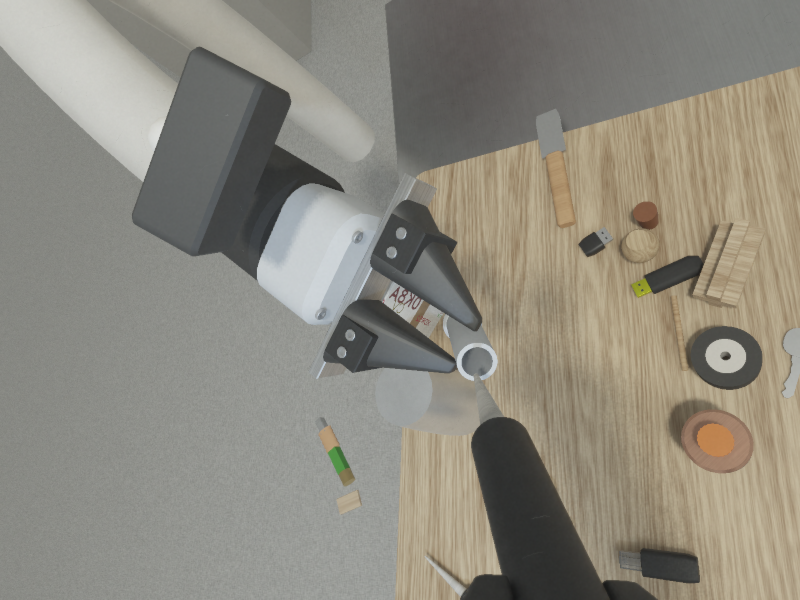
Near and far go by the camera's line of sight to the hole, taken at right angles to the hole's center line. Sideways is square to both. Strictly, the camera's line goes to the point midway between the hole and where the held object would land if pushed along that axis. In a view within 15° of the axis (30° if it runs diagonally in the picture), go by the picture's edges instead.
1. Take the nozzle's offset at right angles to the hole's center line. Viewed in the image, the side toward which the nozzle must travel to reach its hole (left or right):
Right
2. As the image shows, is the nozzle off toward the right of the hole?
No
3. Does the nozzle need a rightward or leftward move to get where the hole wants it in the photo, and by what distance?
Rightward, 1.9 mm
